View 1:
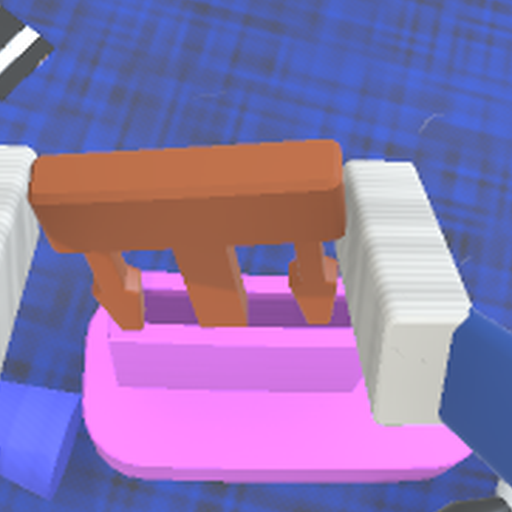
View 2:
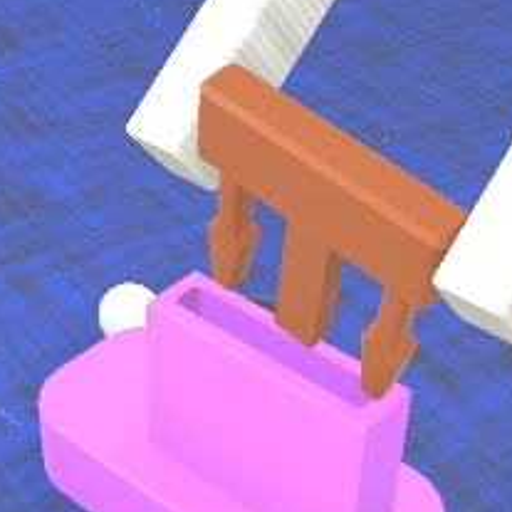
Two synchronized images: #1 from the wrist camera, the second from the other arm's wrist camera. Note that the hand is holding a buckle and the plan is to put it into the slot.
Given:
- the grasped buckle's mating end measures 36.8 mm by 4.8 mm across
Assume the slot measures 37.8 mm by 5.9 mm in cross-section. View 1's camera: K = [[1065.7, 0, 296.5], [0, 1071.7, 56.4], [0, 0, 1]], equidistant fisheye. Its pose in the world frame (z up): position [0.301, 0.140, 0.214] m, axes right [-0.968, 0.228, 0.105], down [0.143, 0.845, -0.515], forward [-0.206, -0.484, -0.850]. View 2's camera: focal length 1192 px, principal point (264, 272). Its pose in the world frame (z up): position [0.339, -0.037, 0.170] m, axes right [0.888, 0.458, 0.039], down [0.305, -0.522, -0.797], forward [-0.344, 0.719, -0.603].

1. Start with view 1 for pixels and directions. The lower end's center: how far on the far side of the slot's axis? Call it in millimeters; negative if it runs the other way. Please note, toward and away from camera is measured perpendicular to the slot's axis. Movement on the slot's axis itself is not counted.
-2.7
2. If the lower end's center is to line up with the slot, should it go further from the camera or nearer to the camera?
further
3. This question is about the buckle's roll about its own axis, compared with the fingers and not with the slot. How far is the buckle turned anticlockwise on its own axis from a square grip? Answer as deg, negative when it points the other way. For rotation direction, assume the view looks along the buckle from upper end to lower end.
-1.0
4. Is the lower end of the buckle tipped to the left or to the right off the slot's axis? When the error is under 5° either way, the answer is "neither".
right
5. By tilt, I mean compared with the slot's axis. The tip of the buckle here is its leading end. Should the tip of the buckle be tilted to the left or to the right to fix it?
The tip should be tilted to the left.
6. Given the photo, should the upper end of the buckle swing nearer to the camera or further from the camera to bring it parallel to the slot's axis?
nearer
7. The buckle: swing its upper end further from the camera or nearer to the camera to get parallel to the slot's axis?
nearer
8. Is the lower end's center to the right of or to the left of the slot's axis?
left
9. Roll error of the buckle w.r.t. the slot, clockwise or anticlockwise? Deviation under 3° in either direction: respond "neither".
neither
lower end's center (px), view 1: (224, 315)
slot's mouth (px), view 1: (246, 309)
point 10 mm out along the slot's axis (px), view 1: (250, 289)
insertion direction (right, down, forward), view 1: [-0.11, 0.52, 0.85]
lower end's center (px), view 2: (301, 329)
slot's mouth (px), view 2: (273, 343)
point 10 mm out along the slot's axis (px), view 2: (276, 293)
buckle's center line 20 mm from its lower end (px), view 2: (315, 246)
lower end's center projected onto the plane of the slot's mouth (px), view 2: (300, 346)
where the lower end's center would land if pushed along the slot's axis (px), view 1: (223, 321)
